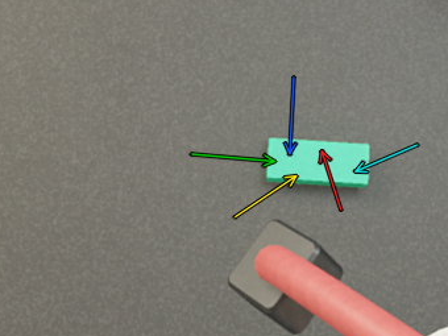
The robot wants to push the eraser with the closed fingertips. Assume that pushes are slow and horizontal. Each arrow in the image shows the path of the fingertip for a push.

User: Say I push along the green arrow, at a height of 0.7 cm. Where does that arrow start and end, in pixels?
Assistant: From [191, 154] to [274, 161]

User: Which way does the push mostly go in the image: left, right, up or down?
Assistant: right

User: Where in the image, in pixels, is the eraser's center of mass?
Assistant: [317, 163]

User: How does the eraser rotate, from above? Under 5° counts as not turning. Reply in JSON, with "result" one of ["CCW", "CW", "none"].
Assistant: {"result": "none"}
